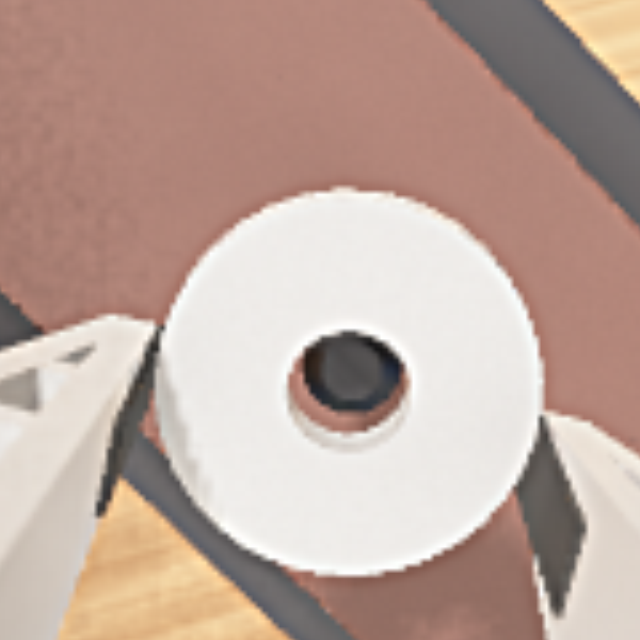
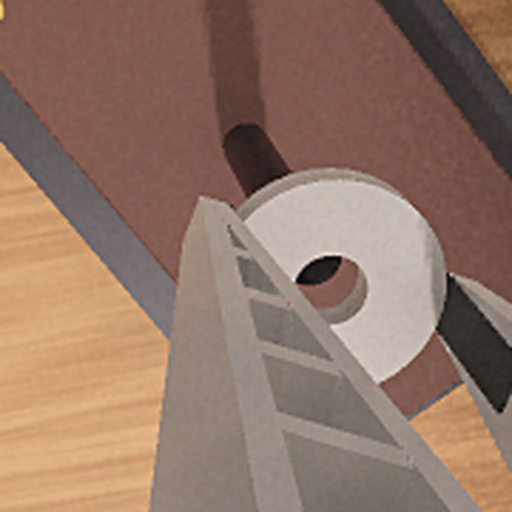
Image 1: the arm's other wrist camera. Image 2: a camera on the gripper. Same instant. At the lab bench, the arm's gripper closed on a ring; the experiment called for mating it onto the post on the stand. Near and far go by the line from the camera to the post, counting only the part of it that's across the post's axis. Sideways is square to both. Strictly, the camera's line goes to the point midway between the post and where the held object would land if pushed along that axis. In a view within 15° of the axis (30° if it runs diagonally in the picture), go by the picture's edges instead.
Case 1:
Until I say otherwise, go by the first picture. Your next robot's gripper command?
It's lined up and straight, so push it straight on.

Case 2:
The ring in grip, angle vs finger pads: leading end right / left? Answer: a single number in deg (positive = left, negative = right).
0
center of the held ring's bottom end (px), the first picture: [348, 375]
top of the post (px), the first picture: [352, 370]
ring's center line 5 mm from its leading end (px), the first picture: [348, 392]
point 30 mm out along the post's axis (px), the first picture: [354, 490]
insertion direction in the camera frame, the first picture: [0.00, -0.18, 0.98]
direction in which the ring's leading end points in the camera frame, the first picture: [0.00, -0.18, 0.98]
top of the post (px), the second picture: [314, 261]
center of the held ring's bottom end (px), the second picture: [321, 275]
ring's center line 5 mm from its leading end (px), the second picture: [330, 290]
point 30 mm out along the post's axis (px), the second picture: [373, 361]
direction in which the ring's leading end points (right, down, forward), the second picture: [0.00, -0.28, 0.96]
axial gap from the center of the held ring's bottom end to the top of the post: 3.4 mm
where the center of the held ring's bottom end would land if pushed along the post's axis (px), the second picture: [315, 265]
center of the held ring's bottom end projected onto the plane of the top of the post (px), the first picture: [348, 364]
